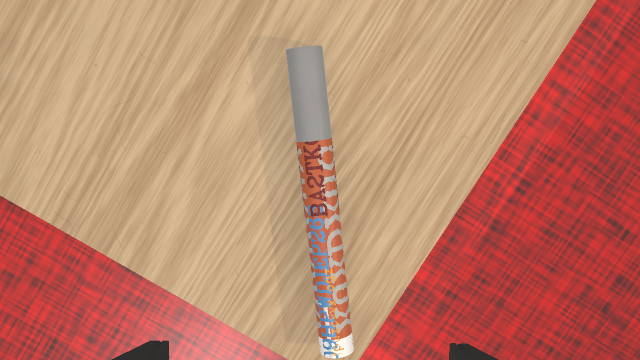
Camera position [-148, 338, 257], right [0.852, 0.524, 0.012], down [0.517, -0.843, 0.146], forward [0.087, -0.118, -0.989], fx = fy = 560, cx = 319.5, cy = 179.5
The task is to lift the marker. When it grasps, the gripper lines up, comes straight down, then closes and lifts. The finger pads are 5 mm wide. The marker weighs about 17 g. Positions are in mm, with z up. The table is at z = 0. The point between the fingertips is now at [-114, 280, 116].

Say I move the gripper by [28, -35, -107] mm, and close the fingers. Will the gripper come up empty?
No

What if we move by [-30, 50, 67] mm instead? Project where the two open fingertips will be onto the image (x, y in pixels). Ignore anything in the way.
[31, 157] and [588, 165]

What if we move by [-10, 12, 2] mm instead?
[157, 297] and [444, 300]

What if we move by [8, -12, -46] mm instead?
[205, 330] and [418, 332]

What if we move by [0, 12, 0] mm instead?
[192, 311] and [474, 314]
